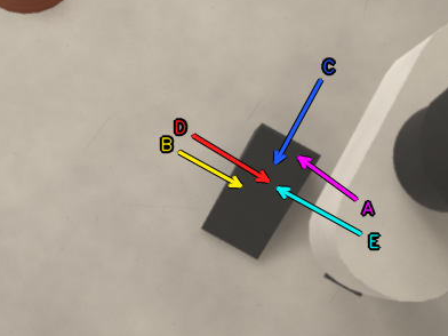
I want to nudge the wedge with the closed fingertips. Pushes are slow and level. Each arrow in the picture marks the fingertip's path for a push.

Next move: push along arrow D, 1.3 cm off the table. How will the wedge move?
It slides along with almost no turn.
